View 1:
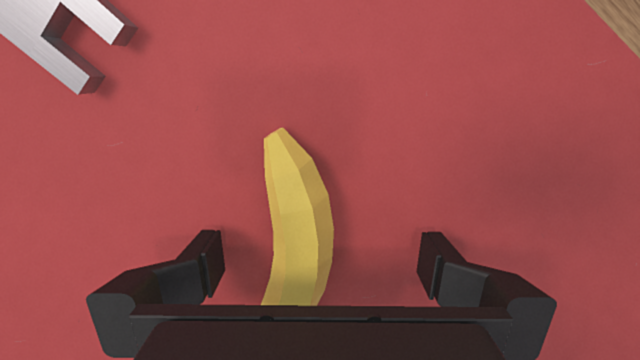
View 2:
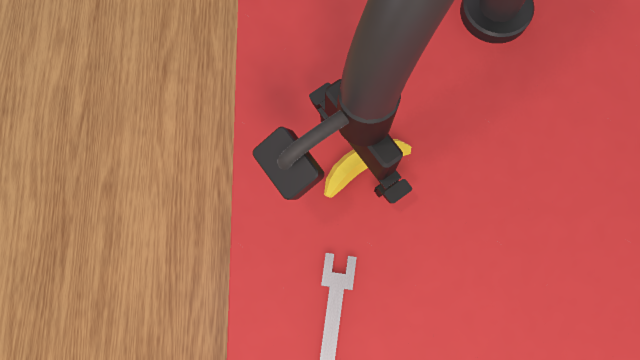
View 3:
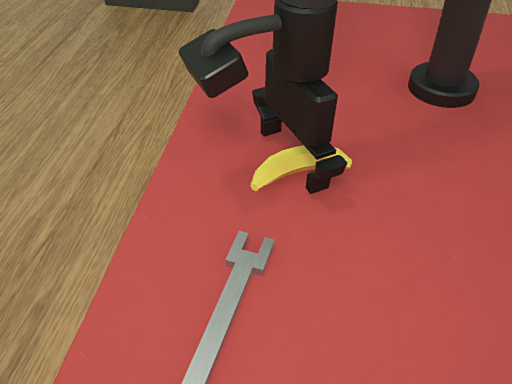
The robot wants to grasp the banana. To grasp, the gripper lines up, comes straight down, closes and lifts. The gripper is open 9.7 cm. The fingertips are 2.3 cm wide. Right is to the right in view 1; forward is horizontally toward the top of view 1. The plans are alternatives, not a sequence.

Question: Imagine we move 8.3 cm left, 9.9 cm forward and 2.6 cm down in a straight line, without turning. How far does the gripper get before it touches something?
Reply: About 3.9 cm

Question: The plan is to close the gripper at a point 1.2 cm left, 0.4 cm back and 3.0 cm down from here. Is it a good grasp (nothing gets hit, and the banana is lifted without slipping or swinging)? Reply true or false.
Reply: false

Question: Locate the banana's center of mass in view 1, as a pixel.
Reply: (294, 256)

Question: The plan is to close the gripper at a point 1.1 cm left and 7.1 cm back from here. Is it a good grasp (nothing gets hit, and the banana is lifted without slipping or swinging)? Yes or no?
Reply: No

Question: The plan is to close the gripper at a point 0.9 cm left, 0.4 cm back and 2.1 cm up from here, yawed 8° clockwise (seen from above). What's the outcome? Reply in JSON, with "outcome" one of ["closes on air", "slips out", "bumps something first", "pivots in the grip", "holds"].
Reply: {"outcome": "closes on air"}

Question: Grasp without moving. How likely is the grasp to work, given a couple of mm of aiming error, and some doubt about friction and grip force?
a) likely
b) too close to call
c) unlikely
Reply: a
